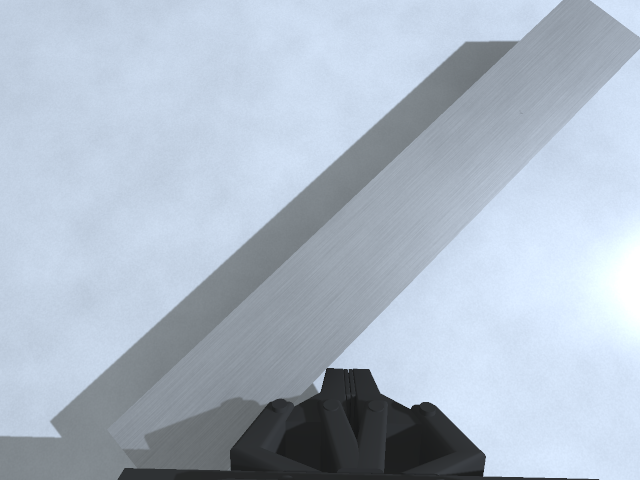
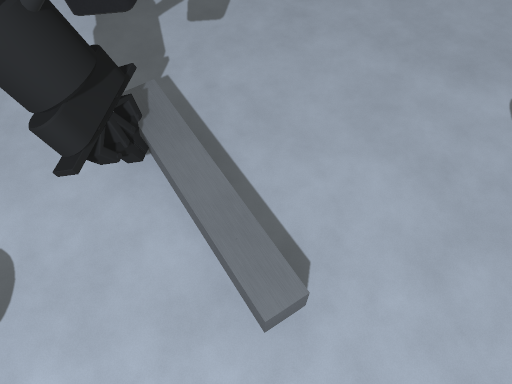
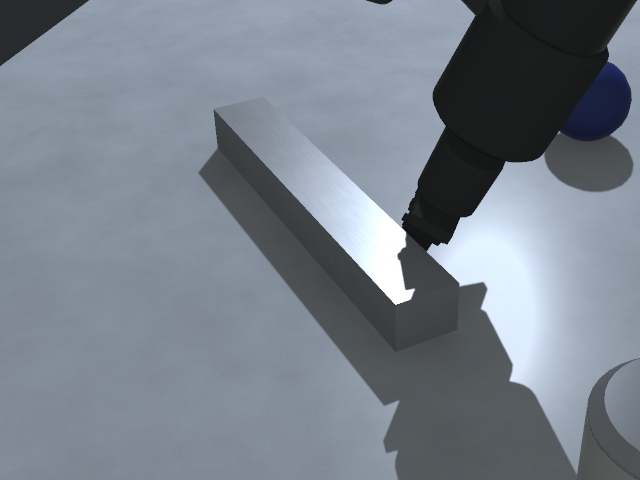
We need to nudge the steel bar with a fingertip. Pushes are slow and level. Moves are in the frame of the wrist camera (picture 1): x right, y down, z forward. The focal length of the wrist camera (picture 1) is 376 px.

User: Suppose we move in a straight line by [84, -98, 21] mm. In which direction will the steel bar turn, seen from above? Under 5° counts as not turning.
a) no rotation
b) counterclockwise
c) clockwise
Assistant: a

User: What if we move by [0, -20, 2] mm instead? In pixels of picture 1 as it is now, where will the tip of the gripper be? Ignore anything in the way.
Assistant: [346, 334]
